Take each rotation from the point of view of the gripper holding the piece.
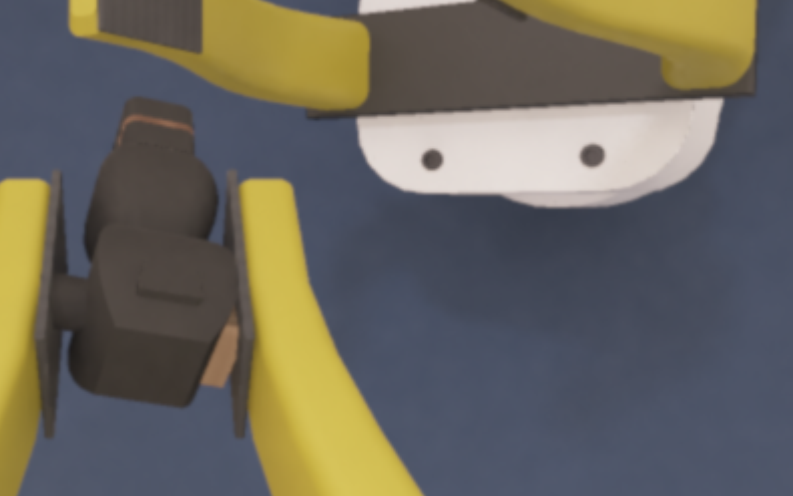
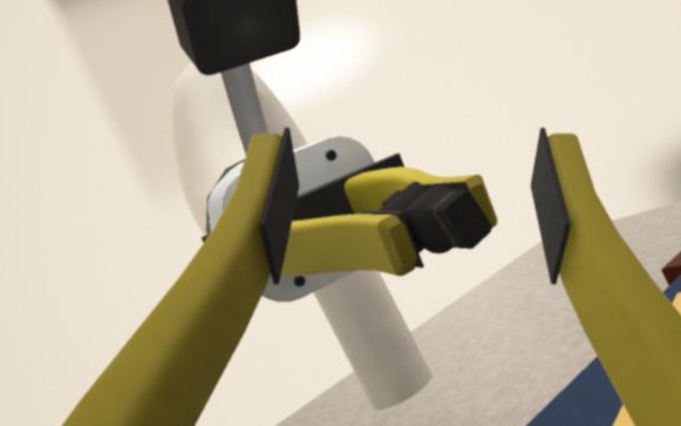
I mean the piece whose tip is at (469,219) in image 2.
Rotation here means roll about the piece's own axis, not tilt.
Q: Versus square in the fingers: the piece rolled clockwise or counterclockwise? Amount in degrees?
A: 14° clockwise
